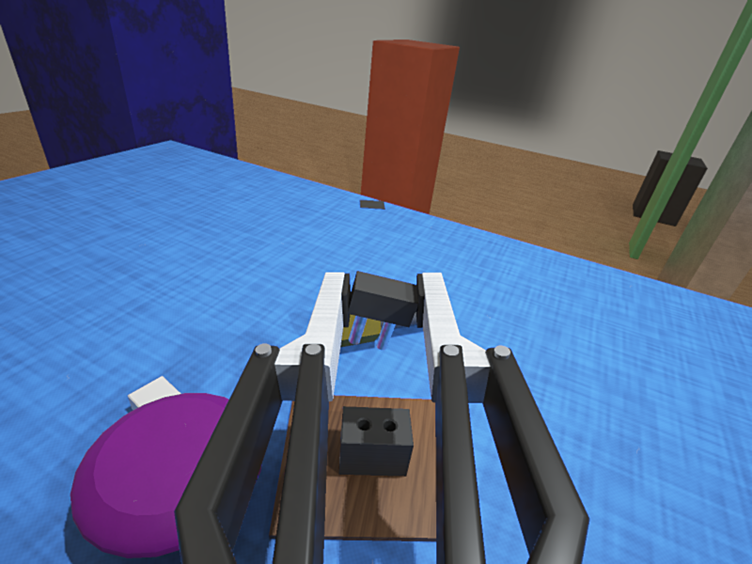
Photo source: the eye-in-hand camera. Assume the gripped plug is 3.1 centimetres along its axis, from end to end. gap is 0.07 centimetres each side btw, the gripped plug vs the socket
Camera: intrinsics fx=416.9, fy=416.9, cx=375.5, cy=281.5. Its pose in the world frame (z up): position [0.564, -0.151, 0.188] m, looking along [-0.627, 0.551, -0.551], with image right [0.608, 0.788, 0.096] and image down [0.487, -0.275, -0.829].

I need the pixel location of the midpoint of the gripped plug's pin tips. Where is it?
[367, 343]
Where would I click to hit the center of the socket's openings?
[377, 424]
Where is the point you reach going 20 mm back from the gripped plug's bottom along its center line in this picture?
[380, 307]
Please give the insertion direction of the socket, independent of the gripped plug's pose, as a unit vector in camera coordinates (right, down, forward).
[-0.10, 0.83, 0.55]
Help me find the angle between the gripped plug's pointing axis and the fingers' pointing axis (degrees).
90.1
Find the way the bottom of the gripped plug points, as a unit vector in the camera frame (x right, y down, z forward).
[-0.26, 0.80, 0.54]
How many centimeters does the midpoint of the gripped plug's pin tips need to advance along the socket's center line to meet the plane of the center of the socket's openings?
4.06 cm
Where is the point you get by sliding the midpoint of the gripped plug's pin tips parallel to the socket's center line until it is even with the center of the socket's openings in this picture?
[360, 406]
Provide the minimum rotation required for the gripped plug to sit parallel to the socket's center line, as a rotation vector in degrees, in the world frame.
[7, -6, 0]
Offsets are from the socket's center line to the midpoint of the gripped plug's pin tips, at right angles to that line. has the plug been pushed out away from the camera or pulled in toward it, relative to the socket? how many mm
pushed out away from the camera, 9.0 mm
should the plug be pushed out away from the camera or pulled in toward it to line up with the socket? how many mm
pulled in toward the camera, 9.0 mm
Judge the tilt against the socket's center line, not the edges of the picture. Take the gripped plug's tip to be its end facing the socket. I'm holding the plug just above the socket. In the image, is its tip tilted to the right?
No
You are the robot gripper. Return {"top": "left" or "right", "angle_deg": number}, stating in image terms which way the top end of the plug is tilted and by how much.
{"top": "right", "angle_deg": 9.3}
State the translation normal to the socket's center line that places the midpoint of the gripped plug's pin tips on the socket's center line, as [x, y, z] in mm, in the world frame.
[12.6, 0.3, 0.0]
